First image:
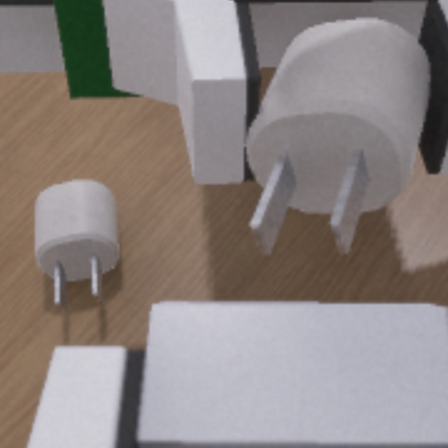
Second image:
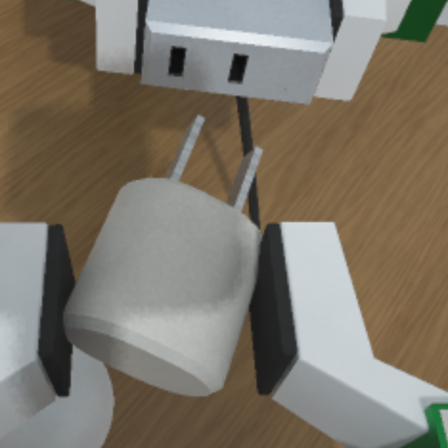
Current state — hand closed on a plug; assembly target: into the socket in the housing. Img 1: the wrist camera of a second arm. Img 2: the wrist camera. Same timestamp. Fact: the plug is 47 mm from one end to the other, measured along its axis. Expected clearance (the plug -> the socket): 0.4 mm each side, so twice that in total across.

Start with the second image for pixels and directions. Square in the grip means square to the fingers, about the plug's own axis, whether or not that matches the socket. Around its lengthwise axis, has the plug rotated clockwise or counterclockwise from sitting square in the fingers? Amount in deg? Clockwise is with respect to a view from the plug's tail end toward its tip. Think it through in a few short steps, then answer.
Across its tip, its midline runs from (192, 120) to (256, 155)
Square in the fingers, that would run from (189, 127) to (259, 149)
So it's rolled about 19° clockwise
=> Clockwise, 19°

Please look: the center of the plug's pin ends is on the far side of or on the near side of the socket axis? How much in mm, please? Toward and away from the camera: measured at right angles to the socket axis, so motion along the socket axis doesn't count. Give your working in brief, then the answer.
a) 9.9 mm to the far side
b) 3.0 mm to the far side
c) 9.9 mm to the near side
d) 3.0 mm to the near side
The second image: tip at (224, 138), socket at (207, 65)
The first image: tip at (298, 240), socket at (333, 330)
Let g be the gap along the axis, d the offset away from the second image's camera, and s the offset to the right in the second image
s ≈ 4.2 mm
In the second image it looks 13.5 mm out along the axis: 0.66 g + 0.75 d - 0.02 s = 13.5
In the first image it looks 13.7 mm out along the axis: 0.86 g - 0.5 d + 0.1 s = 13.7
Solving: g = 17.2 mm, d = 3.0 mm
=> b

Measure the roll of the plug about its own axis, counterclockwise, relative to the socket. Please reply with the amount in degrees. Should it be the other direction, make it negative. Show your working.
Across its tip, its midline runs from (192, 120) to (256, 155)
Matched to the socket, that would run from (190, 126) to (259, 149)
So it's rolled about 17° clockwise
=> -17

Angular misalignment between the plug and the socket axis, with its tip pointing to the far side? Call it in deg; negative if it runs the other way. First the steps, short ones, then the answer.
If it were straight, the plug would be seen about 48° from end-on
It's seen about 56° from end-on
Its tail end leans 56 - 48 = 8° to the far side, so its tip points to the near side
=> -8

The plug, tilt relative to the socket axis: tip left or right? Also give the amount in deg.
Right, 15°

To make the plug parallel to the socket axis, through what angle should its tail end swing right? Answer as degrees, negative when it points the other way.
+15

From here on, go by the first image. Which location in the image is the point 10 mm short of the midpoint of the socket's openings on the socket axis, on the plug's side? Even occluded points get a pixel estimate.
(331, 270)

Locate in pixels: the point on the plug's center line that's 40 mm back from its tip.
(350, 93)

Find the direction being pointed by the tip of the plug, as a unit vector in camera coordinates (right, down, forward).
[-0.26, 0.72, -0.65]

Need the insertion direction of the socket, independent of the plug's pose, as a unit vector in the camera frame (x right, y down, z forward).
[-0.01, 0.84, -0.55]

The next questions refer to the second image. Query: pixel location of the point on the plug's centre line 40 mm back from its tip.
(150, 326)

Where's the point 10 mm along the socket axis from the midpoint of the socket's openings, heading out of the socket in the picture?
(205, 99)

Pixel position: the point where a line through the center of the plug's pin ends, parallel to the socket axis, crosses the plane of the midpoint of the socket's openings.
(227, 77)

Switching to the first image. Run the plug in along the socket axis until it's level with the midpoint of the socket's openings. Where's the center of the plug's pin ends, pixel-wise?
(299, 339)
